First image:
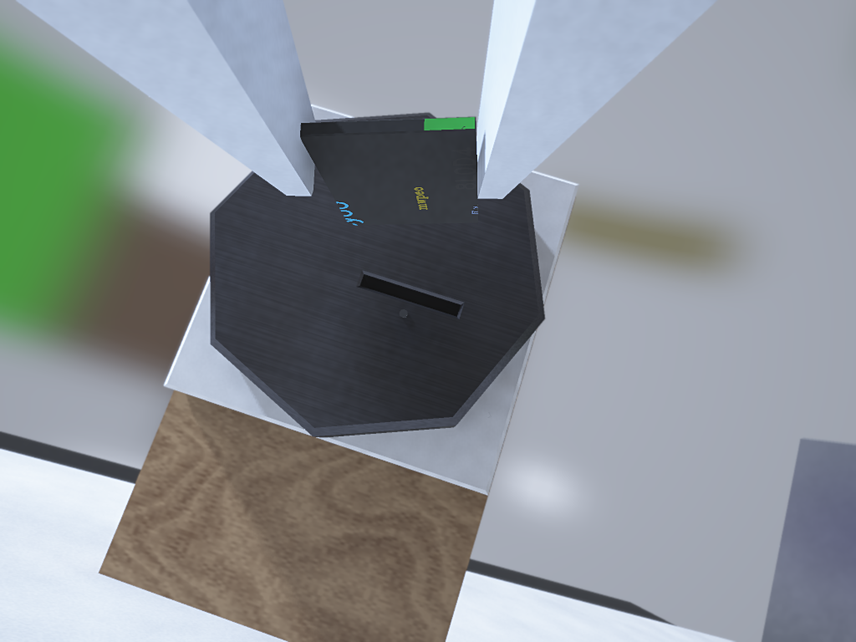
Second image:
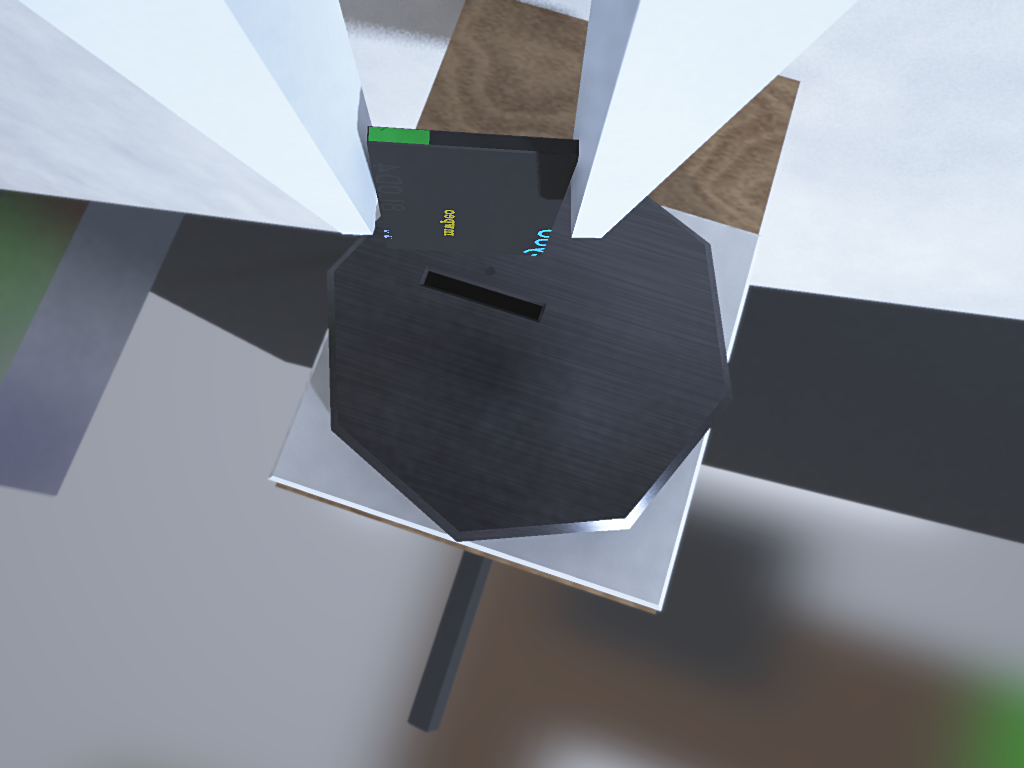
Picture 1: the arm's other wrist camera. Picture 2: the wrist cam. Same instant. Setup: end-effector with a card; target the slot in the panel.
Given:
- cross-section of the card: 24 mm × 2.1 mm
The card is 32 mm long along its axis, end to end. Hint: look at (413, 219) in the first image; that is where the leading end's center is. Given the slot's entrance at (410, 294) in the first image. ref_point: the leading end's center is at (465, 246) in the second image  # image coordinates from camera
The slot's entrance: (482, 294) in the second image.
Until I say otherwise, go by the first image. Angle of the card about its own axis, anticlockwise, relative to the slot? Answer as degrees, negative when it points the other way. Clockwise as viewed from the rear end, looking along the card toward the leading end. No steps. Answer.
17
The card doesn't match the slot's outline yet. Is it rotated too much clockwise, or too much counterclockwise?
It's rotated too much counterclockwise.
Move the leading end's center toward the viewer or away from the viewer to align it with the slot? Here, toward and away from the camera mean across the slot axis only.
toward
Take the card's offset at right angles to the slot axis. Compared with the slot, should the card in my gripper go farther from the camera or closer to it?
It should go closer to the camera.
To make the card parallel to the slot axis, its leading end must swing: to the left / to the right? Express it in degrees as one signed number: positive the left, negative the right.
5
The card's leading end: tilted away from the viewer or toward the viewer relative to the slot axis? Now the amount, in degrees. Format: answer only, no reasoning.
2° toward
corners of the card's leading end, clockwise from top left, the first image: (349, 215), (478, 212), (478, 223), (349, 225)
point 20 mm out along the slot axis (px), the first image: (407, 270)
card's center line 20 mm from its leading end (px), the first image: (398, 168)
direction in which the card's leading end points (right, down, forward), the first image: [0.09, 0.23, 0.97]
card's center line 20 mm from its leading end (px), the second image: (470, 188)
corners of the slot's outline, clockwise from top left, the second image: (428, 269), (542, 305), (538, 319), (423, 283)
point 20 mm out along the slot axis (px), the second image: (479, 257)
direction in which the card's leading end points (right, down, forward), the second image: [-0.10, 0.19, 0.98]
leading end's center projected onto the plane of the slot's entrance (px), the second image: (475, 316)
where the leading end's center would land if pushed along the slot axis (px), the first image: (416, 275)
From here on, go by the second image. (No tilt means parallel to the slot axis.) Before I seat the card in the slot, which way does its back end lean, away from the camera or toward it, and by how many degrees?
Toward the camera, by 2 degrees.
